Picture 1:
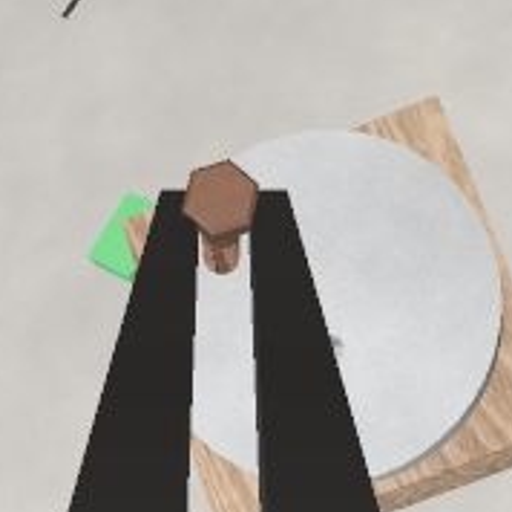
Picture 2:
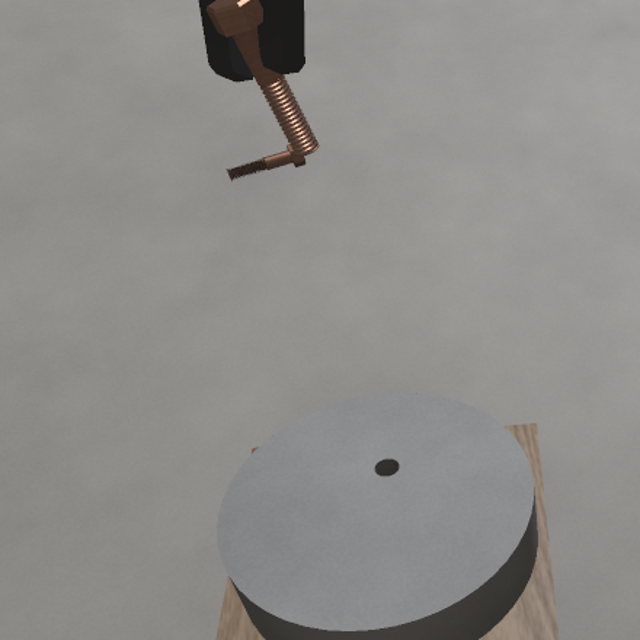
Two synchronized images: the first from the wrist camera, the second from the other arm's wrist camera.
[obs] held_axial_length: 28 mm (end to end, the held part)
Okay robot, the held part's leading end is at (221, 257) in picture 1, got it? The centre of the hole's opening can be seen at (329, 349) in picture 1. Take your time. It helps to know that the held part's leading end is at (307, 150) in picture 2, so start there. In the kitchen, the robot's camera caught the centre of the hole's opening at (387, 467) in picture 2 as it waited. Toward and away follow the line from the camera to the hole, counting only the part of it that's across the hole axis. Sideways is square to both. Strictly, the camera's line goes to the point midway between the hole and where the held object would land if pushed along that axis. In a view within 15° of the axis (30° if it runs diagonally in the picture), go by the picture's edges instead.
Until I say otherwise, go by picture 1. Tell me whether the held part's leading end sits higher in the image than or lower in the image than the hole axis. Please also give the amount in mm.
0.0 mm
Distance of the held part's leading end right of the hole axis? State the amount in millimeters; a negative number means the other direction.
-0.2
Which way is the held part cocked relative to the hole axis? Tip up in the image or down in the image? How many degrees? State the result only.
1 degree down
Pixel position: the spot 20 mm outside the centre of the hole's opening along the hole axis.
(312, 335)
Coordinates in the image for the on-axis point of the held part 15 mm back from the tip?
(221, 227)
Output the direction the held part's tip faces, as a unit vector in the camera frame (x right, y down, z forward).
[0.00, 0.31, 0.95]
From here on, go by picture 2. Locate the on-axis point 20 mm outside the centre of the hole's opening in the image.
(373, 413)
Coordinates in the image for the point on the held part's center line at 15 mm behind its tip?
(268, 74)
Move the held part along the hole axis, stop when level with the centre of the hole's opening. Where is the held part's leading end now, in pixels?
(387, 467)
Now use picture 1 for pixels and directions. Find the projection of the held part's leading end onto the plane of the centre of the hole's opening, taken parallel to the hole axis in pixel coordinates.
(328, 350)
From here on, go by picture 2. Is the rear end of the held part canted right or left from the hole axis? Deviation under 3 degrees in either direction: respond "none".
Left
